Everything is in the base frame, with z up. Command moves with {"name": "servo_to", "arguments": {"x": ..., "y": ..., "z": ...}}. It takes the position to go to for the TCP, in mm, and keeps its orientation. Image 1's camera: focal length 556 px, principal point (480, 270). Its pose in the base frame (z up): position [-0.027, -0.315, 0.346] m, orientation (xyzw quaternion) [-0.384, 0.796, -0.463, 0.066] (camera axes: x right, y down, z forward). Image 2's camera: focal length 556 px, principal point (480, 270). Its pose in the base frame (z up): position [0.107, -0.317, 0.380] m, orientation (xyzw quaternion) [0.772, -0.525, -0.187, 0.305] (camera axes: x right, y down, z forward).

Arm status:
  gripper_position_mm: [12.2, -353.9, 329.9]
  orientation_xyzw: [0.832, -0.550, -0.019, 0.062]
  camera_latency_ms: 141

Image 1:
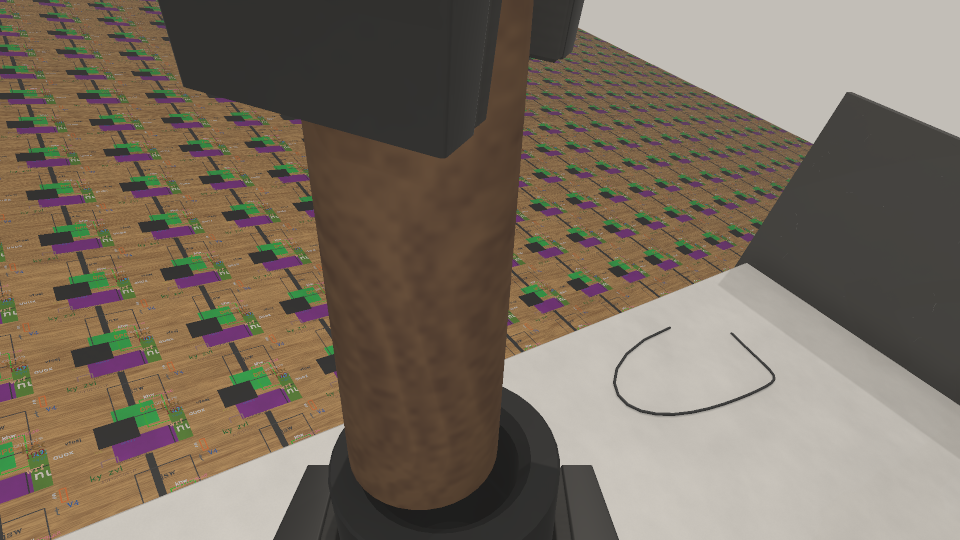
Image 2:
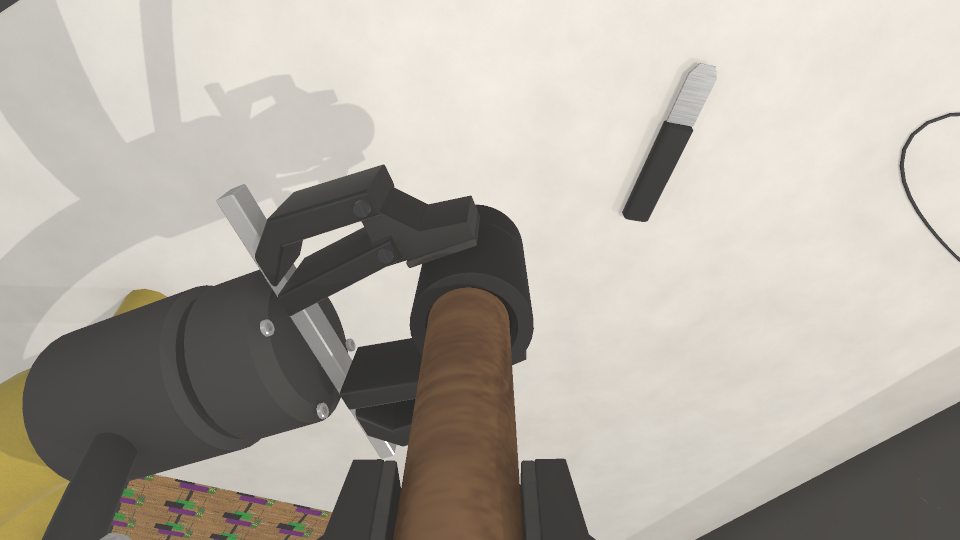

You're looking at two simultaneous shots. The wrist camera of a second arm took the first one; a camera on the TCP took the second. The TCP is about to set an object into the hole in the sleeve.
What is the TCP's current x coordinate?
12.2
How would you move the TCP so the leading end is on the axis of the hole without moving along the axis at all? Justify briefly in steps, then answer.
Now at [12.2, -353.9, 329.9]
Move by [-2.5, -1.8, 0.8]
x: 12.2 - 2.5 = 9.7
y: -353.9 - 1.8 = -355.7
z: 329.9 + 0.8 = 330.7
=> {"name": "servo_to", "arguments": {"x": 9.7, "y": -355.7, "z": 330.7}}
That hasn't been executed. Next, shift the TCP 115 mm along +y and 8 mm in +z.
{"name": "servo_to", "arguments": {"x": 12.2, "y": -238.9, "z": 337.9}}
